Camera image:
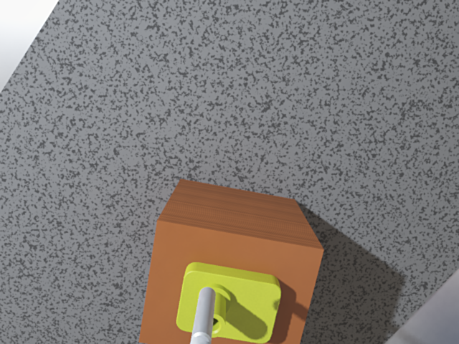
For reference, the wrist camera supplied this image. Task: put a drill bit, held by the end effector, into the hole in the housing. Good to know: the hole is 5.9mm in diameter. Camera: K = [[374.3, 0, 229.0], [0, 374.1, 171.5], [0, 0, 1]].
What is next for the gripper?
Shift the drill bit 2.7 mm right and 19.8 mm farther from the camera. Then guide it straight in.
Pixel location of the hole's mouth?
(211, 325)
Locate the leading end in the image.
(207, 293)
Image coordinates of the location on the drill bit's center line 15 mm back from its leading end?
(204, 318)
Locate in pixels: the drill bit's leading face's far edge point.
(207, 299)
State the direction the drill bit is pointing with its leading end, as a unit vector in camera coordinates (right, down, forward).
[0.01, -0.18, 0.98]
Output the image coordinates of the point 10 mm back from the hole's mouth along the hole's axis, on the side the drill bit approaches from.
(210, 342)
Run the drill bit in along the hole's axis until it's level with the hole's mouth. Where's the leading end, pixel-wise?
(209, 278)
